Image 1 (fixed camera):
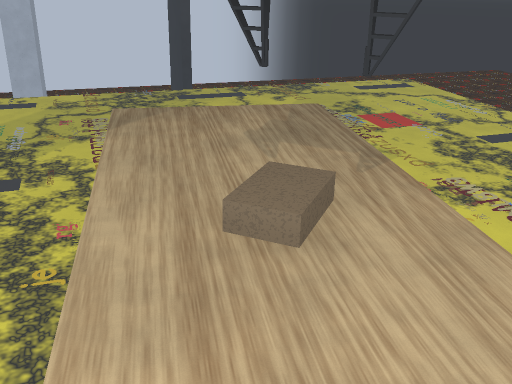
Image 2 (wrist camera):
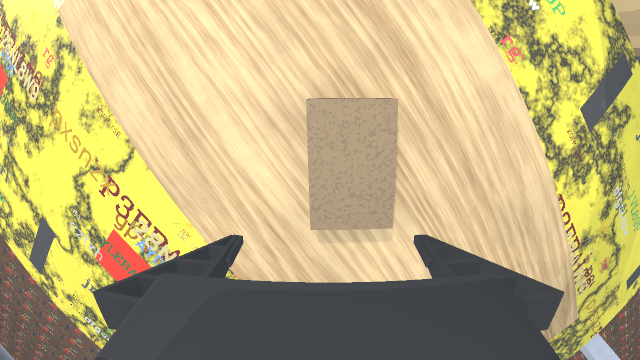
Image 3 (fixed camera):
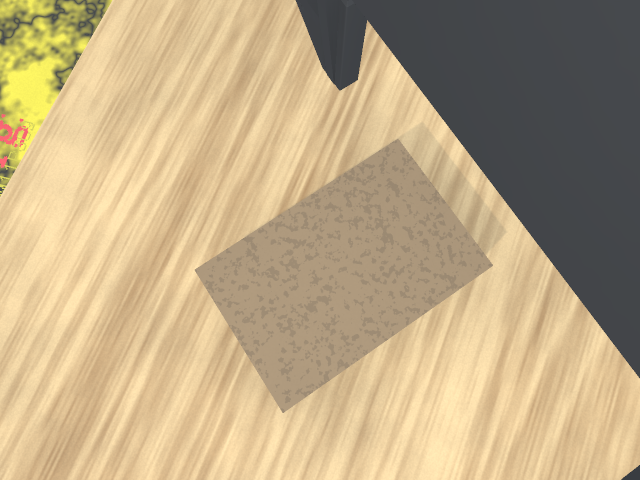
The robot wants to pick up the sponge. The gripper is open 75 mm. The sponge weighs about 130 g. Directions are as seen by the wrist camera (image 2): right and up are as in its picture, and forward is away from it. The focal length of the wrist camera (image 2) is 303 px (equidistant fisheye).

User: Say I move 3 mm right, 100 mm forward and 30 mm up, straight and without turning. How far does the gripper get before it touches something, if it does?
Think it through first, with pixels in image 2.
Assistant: Path of the gripper's tip: (328, 240) to (328, 174)
Height above the table: 119 mm to 15 mm
After 93 mm, a finger hits the sponge at (380, 176).
Answer: About 93 mm

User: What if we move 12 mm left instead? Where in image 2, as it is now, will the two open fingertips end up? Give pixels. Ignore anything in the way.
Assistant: (218, 238) and (387, 239)

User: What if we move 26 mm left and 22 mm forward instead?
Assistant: (206, 229) and (350, 231)
